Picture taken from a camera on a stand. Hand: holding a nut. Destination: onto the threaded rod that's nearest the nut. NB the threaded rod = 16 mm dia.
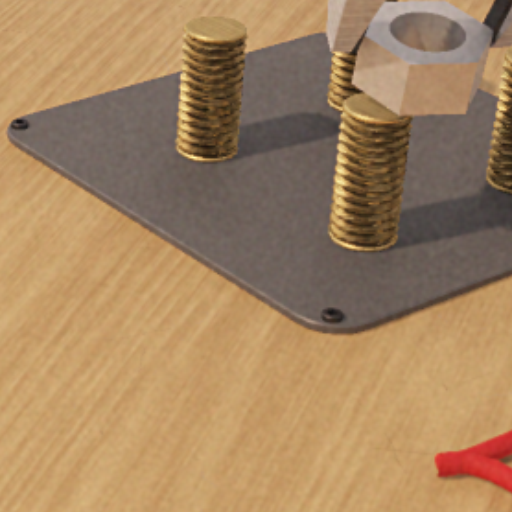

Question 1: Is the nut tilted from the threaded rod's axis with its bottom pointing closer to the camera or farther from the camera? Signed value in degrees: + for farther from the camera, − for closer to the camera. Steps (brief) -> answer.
If it were straight, the nut would be seen about 67° from end-on
It's seen about 58° from end-on
Its rear end leans 67 - 58 = 9° closer to the camera, so its bottom points farther from the camera
Final answer: 9
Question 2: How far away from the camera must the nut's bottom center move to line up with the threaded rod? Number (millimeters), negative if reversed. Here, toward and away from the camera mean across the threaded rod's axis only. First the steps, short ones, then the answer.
Bottom at (416, 83), threaded rod at (378, 105)
Gap along the axis ≈ 4.2 mm
Pushed straight on, it lands at (414, 100)
Its miss has a component of 8.7 px farther from the camera
Scale that way ≈ 1.79 px/mm
Offset = 8.7 / 1.79 = 4.9 mm
Final answer: -4.9
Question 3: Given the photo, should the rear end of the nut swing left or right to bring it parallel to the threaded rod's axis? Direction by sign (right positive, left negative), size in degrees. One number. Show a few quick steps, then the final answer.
Bottom at (416, 83)
10 mm back along its center line: (424, 45)
If it were straight, that would be at (422, 41)
The difference has a component of 3.1 px right
At about 4.67 px/mm, that's 3.1 / 4.67 = 0.7 mm
Its rear end leans asin(0.7 / 10) = 4° that way, so its bottom points left
Final answer: -4
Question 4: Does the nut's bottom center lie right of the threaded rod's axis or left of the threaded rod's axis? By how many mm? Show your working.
Bottom at (416, 83), threaded rod at (378, 105)
Gap along the axis ≈ 4.2 mm
Pushed straight on, it lands at (414, 100)
Its miss has a component of 35.0 px right
Scale that way ≈ 4.59 px/mm
Offset = 35.0 / 4.59 = 7.6 mm
Final answer: 7.6 mm right
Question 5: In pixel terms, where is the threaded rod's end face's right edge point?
(411, 108)
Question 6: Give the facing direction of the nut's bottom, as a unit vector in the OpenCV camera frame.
[0.00, 0.78, 0.63]
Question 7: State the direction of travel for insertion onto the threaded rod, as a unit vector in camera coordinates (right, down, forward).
[0.02, 0.88, 0.48]
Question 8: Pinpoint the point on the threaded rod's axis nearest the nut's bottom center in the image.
(380, 88)
